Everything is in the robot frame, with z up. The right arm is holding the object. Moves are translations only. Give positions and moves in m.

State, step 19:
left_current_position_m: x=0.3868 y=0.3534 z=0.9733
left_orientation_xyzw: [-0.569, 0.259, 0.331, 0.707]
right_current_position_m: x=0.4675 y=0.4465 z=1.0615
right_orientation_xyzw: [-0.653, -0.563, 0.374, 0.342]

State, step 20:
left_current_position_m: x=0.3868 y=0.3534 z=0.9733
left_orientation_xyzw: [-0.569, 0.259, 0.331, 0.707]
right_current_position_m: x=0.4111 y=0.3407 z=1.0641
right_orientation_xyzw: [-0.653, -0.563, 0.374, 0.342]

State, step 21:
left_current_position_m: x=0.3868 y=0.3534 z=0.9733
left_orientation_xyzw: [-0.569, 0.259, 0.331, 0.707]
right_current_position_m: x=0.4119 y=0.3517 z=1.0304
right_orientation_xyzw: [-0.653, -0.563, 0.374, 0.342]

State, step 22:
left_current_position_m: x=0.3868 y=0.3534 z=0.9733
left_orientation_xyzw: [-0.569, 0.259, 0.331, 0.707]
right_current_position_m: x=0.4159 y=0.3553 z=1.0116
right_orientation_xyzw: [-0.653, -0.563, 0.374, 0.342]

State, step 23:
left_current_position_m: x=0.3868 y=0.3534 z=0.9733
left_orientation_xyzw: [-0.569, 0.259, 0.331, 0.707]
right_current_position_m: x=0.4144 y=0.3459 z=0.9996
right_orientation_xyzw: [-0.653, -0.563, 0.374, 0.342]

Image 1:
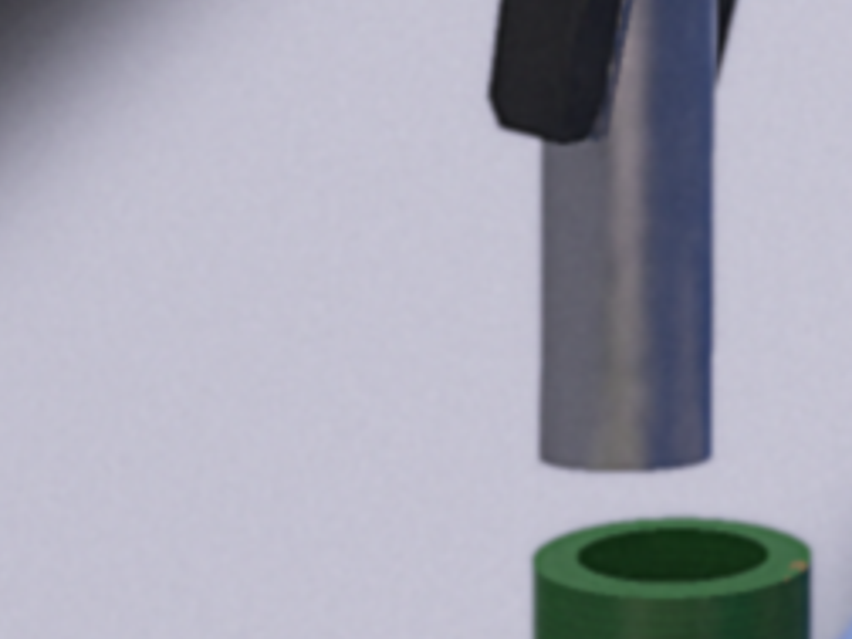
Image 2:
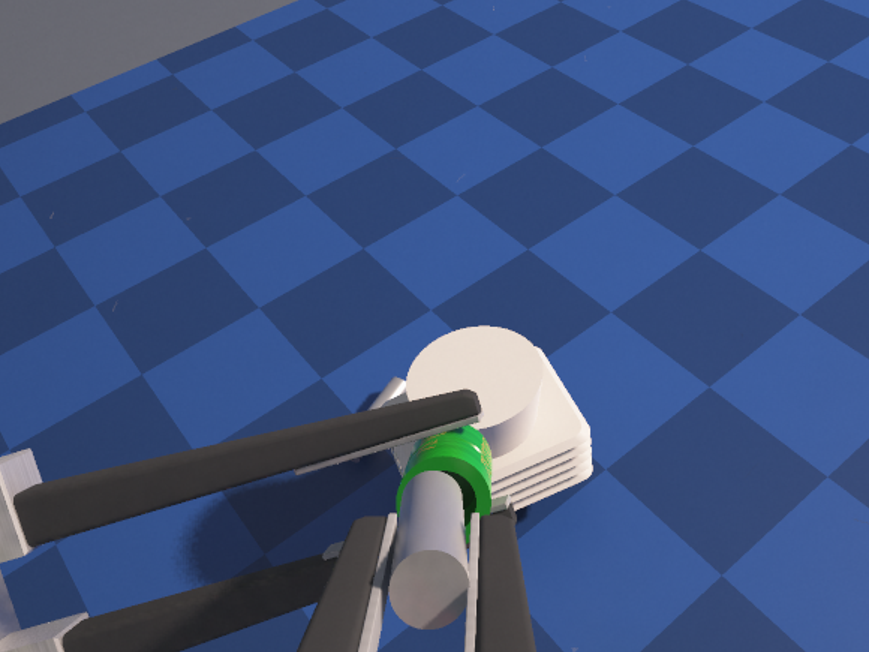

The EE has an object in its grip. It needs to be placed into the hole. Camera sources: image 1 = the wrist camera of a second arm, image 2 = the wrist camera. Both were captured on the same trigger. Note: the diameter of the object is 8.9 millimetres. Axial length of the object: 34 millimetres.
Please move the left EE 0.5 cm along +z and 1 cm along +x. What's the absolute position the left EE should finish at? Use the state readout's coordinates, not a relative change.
x=0.3968 y=0.3534 z=0.9783
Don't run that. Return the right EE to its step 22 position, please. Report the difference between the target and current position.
x=0.0015 y=0.0094 z=0.0120
